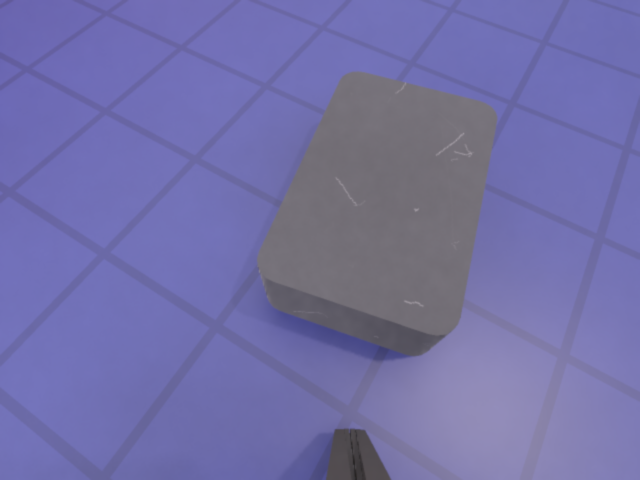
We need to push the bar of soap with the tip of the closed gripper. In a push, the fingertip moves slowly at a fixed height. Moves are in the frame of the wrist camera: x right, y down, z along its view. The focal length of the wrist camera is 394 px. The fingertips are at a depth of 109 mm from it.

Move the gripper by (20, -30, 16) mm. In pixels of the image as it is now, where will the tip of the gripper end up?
(409, 315)

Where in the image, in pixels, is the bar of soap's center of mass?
(383, 201)

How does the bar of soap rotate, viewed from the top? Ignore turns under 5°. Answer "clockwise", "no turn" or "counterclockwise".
counterclockwise

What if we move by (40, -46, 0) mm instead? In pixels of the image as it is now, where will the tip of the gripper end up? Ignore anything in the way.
(494, 267)
